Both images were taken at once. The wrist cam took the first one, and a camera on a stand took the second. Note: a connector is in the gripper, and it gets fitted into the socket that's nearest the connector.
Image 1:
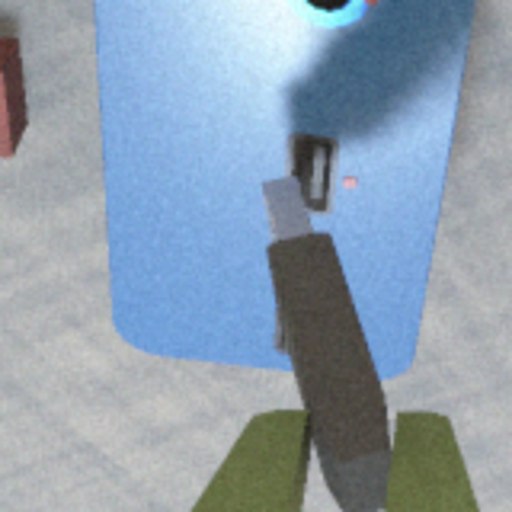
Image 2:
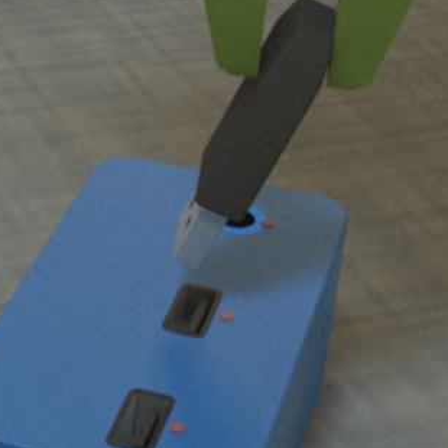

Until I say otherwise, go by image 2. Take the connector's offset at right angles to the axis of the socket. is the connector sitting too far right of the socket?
no

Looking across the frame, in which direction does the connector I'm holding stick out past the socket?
To the left.

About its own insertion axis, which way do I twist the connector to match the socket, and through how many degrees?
Clockwise, through 9.3 degrees.

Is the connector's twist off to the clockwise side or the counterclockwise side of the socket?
counterclockwise

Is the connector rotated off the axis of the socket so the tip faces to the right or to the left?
left

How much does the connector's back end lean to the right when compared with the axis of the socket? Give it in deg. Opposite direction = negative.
+19.7

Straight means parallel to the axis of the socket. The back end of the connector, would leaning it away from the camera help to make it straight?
Yes

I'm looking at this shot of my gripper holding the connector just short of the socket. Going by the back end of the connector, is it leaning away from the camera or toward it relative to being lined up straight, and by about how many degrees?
Toward the camera, 4.3°

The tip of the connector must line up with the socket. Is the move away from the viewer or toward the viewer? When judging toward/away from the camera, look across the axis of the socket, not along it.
toward

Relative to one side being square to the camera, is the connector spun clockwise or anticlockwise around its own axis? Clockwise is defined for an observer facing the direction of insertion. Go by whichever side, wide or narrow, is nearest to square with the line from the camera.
anticlockwise
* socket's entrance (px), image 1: [310, 175]
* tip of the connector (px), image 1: [283, 210]
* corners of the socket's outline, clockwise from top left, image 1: [294, 137], [333, 143], [326, 211], [289, 206]
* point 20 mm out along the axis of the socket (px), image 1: [290, 279]
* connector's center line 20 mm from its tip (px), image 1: [318, 323]
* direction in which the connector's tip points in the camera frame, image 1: [-0.34, -0.70, 0.62]
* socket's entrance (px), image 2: [192, 310]
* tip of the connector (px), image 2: [188, 244]
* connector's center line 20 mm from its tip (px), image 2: [243, 148]
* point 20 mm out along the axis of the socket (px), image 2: [205, 201]
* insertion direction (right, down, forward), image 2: [-0.06, 0.86, 0.50]
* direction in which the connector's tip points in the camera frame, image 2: [-0.38, 0.74, 0.55]
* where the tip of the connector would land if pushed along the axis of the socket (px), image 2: [182, 299]
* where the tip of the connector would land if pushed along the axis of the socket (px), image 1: [294, 159]

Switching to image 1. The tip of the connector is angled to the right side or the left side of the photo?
It is angled to the left side.

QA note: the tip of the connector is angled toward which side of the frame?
Left
